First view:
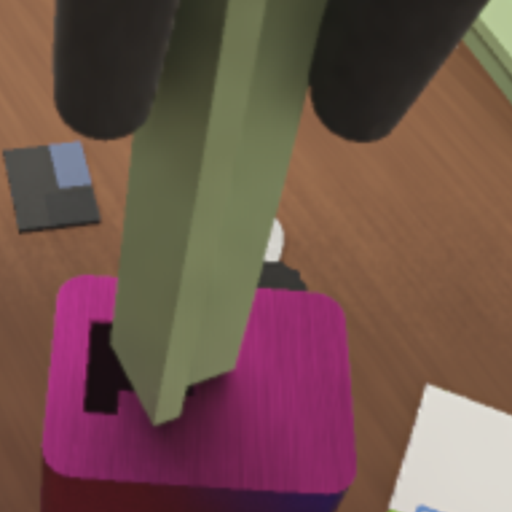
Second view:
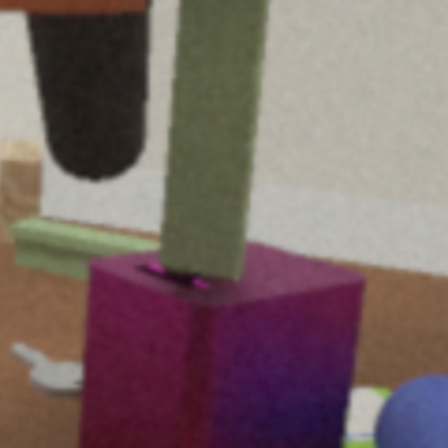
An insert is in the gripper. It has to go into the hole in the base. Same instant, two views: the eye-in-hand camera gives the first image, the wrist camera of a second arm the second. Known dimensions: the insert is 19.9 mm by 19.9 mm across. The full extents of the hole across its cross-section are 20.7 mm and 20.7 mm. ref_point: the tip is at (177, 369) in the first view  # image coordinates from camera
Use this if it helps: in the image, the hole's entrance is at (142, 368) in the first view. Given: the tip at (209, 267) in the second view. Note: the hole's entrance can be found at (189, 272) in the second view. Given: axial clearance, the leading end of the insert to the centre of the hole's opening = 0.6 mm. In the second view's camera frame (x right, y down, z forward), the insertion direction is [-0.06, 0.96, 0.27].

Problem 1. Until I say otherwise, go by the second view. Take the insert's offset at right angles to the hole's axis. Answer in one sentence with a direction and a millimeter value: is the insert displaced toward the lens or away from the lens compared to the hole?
It is displaced 4.9 mm away from the lens.

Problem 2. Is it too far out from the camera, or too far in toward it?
Too far out from the camera, 4.9 mm.

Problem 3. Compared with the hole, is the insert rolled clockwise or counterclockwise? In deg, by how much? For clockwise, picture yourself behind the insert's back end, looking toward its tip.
27 deg counterclockwise

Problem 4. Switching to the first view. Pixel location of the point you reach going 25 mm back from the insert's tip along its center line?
(193, 291)

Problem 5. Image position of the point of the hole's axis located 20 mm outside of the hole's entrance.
(151, 308)

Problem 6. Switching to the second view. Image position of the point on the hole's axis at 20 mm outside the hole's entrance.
(196, 192)

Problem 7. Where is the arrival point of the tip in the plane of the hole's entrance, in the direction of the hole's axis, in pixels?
(209, 269)

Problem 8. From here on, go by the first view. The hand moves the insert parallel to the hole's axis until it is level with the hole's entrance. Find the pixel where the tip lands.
(177, 370)
